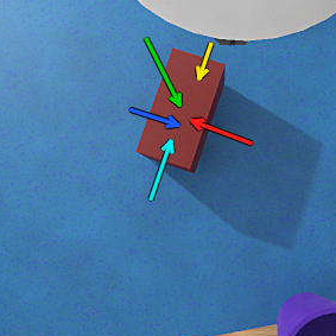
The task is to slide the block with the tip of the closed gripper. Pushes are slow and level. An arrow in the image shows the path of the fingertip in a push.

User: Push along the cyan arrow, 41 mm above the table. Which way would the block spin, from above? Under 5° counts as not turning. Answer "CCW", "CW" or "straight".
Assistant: straight
